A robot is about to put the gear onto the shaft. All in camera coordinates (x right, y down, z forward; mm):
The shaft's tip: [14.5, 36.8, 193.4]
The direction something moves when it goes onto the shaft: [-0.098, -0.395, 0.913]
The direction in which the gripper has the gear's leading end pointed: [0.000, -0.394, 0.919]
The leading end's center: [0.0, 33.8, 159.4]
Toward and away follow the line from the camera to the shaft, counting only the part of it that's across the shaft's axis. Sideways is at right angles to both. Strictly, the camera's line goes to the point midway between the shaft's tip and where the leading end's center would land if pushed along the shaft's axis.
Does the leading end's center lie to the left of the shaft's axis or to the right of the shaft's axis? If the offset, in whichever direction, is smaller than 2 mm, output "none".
Left

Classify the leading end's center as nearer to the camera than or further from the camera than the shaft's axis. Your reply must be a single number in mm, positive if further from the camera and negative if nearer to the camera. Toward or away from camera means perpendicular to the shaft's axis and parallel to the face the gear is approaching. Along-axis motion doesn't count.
-19.5

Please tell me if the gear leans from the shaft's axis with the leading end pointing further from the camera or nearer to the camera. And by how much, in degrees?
Further, 1°

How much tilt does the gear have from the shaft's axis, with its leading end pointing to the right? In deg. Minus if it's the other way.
5
